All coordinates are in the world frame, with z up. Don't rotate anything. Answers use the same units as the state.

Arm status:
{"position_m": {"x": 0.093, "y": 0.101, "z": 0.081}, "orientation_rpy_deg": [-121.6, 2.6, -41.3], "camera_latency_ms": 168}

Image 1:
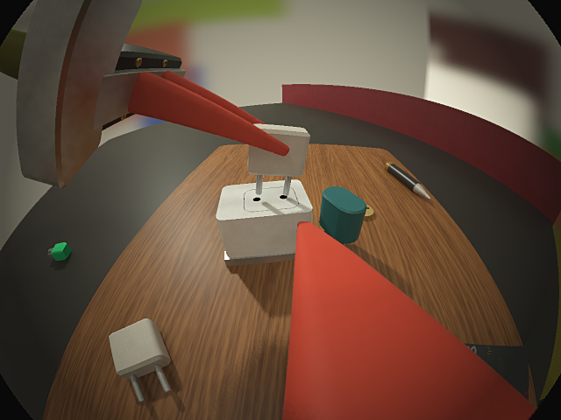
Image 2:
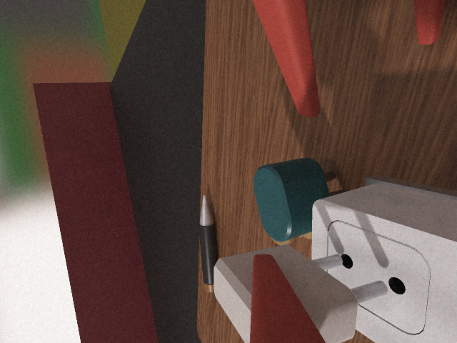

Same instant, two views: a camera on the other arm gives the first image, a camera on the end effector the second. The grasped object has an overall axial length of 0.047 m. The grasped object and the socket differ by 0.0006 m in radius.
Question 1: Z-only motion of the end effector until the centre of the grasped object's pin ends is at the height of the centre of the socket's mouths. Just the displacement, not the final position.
{"x": 0.000, "y": 0.000, "z": -0.003}
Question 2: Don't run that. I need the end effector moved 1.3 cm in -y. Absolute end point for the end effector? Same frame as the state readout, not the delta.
{"x": 0.093, "y": 0.088, "z": 0.081}
